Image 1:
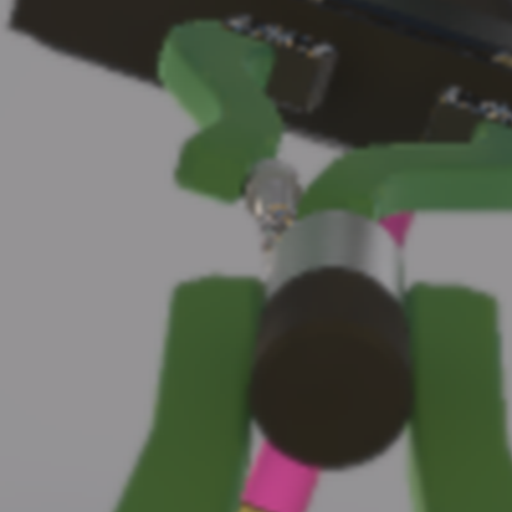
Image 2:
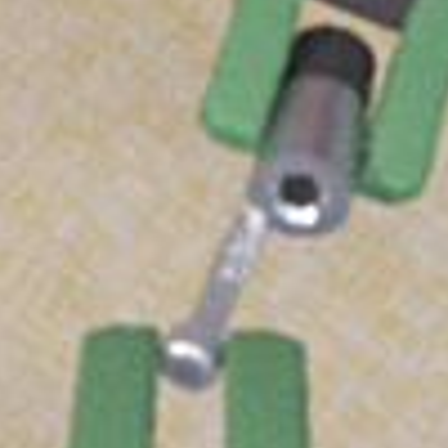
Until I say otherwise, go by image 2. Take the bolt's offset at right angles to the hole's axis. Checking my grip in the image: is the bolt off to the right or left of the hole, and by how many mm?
Left, 4 mm
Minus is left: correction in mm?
4 mm
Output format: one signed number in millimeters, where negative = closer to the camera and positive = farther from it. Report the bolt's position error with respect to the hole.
-3
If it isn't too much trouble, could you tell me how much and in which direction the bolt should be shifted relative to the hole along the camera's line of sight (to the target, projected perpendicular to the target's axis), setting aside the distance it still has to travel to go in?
3 mm away from the camera
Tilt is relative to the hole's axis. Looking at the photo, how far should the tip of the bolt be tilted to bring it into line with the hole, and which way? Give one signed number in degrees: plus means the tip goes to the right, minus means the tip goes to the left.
-6°
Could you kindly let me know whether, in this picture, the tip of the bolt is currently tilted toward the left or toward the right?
The tip is tilted toward the right.
